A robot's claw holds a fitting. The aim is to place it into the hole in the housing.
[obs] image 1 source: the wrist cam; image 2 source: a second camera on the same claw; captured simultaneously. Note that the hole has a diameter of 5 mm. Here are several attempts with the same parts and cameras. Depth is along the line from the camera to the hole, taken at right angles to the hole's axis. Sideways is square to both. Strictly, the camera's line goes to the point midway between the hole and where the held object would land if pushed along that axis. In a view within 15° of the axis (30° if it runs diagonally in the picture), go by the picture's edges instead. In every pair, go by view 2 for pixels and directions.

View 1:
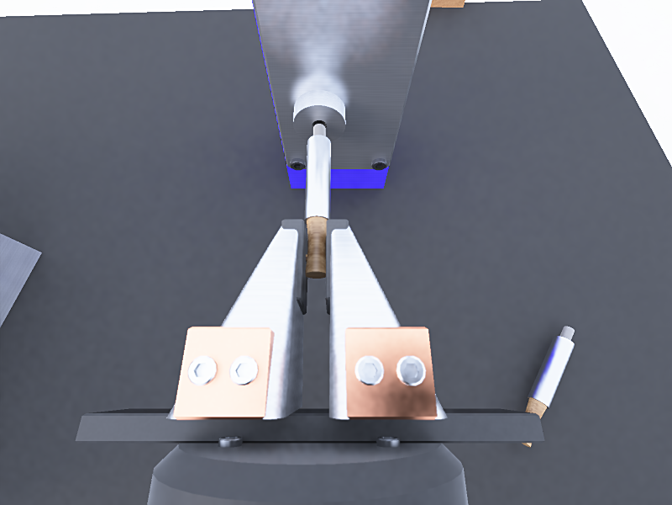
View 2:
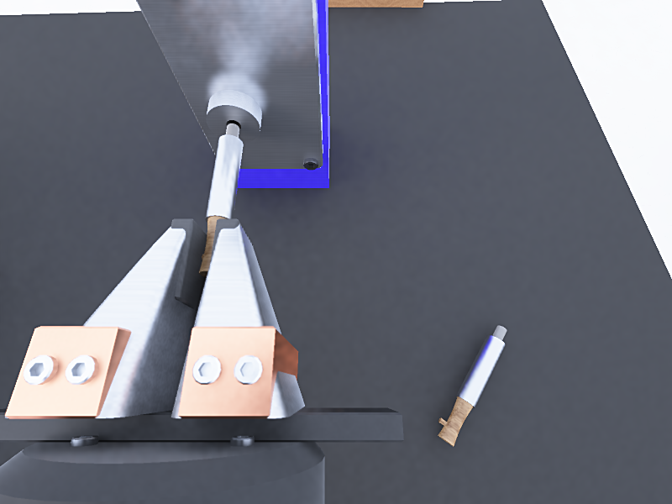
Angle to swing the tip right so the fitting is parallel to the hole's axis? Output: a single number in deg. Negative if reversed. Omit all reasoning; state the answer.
0.0
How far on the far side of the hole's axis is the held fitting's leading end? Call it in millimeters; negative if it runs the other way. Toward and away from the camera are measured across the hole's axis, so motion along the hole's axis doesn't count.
0
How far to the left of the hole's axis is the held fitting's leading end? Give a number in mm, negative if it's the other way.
0
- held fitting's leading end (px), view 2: (233, 127)
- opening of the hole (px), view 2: (233, 125)

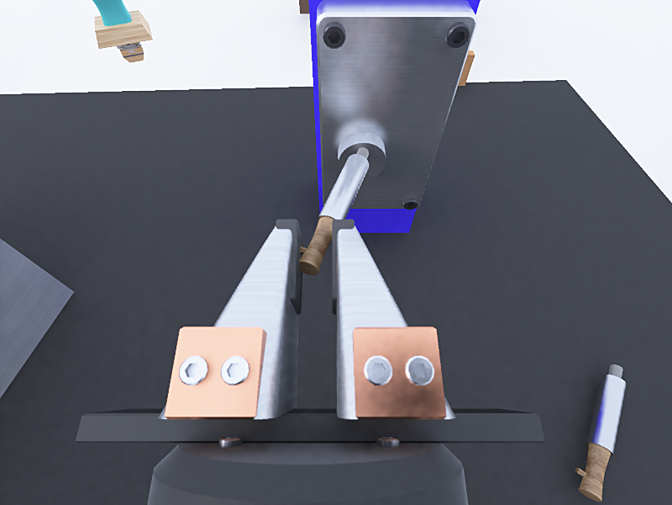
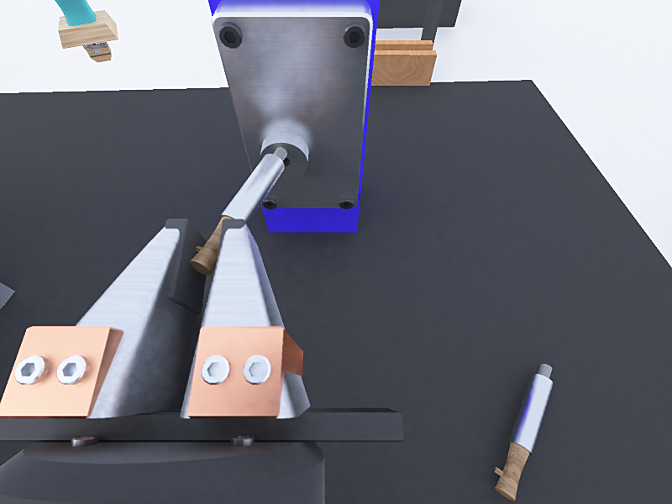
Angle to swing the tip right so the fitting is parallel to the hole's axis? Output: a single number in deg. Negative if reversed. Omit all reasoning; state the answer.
-19.5
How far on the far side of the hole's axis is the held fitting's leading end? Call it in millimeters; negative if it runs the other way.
-6
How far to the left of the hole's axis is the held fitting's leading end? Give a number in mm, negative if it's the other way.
+1
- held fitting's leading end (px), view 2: (282, 151)
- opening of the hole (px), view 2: (284, 162)
